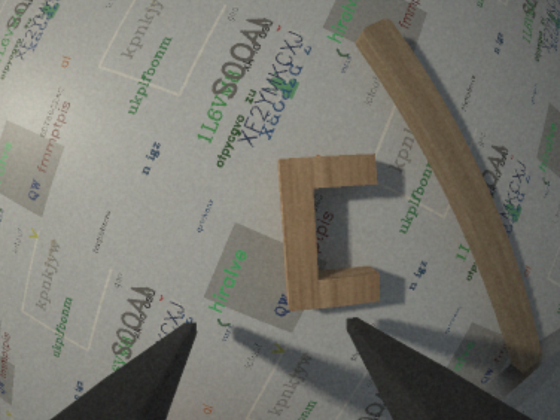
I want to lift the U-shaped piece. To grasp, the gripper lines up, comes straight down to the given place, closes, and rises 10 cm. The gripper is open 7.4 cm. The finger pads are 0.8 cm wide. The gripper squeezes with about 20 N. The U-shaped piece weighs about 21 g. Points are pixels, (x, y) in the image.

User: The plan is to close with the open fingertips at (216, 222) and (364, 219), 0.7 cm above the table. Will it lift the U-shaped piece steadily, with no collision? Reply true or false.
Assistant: true
